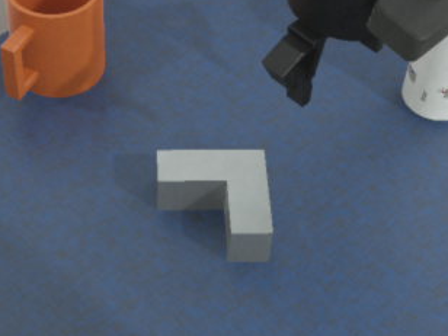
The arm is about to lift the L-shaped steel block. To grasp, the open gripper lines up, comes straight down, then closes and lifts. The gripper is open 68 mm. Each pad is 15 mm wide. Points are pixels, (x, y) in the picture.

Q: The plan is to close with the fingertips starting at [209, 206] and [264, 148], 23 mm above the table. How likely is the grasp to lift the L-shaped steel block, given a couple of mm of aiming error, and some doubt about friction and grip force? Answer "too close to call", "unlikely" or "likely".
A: likely
